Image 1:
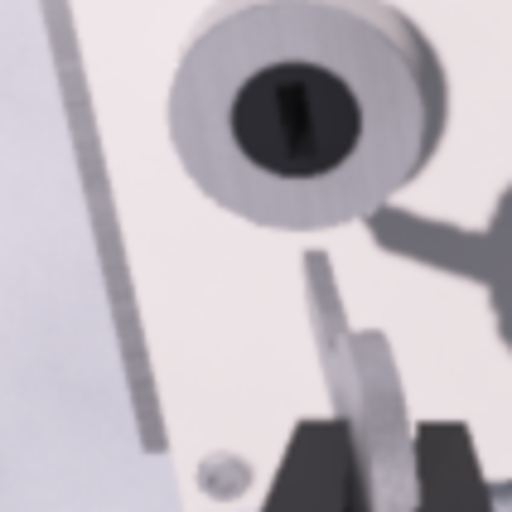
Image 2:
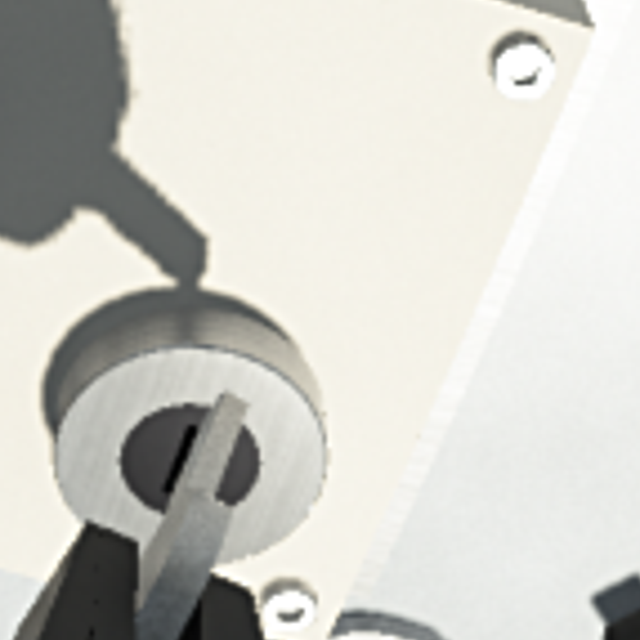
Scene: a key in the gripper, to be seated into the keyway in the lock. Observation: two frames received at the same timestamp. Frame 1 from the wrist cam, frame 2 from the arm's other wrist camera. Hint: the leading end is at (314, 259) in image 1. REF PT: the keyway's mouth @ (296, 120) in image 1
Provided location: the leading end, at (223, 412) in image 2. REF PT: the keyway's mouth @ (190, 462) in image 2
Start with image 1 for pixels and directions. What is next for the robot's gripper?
Swing the key's back end 11.3 degrees to the left and 3.3 degrees away from the viewer, pivoting on its leading end. Turn it 9.7 degrees anticlockwise, as seen from its back end. Shift the key 3.7 mm to the left and 11.0 mm toward the viewer. Then guide it straight in.
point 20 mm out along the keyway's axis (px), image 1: (280, 222)
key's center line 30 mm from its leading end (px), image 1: (361, 435)
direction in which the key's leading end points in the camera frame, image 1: [-0.18, -0.27, 0.94]
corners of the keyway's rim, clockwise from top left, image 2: (188, 423), (219, 432), (192, 500), (161, 491)
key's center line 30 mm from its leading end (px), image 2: (153, 587)
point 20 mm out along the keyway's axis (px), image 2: (188, 584)
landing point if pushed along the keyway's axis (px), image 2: (223, 366)
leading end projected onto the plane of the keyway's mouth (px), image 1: (319, 217)
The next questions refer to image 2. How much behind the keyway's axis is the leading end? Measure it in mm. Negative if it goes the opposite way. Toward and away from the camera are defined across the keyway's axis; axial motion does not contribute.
-11.2
